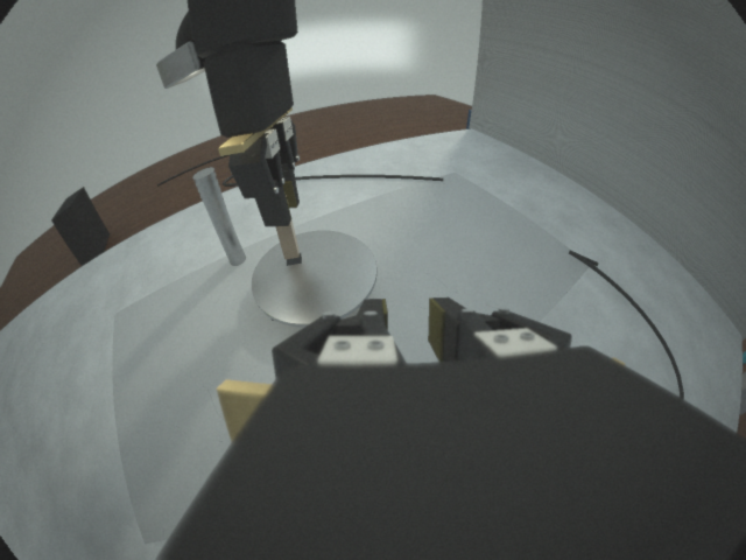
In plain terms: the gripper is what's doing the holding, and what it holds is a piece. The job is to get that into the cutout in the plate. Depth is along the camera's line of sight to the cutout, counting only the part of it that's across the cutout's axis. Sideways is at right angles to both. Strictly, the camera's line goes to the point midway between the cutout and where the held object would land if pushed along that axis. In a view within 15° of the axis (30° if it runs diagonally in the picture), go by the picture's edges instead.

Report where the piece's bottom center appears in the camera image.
(291, 253)
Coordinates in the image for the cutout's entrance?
(293, 259)
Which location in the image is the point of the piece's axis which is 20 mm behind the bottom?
(287, 238)
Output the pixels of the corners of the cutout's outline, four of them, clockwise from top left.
(286, 255), (300, 253), (301, 262), (286, 265)
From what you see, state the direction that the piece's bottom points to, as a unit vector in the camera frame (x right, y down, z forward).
[0.02, 0.71, 0.71]
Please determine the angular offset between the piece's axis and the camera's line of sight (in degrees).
53°
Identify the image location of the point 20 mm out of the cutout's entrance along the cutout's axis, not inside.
(289, 244)
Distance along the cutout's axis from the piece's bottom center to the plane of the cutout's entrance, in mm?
5.1 mm
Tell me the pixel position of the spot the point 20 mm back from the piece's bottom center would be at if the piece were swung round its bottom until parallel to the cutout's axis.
(287, 239)
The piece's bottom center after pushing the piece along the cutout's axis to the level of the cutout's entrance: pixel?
(292, 257)
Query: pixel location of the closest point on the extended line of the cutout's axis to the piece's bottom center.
(292, 255)
